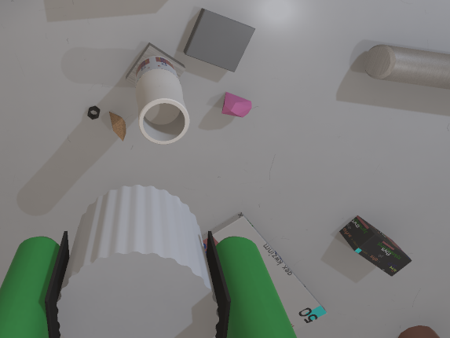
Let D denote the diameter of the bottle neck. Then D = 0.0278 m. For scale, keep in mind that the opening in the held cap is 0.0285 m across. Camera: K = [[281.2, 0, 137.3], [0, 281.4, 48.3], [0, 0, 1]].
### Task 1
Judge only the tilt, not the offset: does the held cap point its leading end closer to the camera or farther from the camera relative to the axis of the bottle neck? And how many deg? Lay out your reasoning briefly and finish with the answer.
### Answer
If it were straight, the held cap would be seen about 49° from end-on
It's seen about 46° from end-on
Its tail end leans 49 - 46 = 3° closer to the camera, so its leading end points farther from the camera
Answer: farther, 3 degrees

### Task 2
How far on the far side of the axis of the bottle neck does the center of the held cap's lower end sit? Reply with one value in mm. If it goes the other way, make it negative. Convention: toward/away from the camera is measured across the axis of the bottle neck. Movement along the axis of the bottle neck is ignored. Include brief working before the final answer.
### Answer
Leading end at (138, 238), bottle neck at (164, 122)
Gap along the axis ≈ 75.5 mm
Pushed straight on, it lands at (138, 109)
Its miss has a component of 15.0 px closer to the camera
Scale that way ≈ 1.69 px/mm
Offset = 15.0 / 1.69 = 8.9 mm
Answer: -8.9

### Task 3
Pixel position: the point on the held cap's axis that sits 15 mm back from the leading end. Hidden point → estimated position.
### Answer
(137, 298)

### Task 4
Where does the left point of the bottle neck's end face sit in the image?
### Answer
(139, 124)

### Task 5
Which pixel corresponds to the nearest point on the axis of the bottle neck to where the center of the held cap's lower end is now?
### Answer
(188, 260)
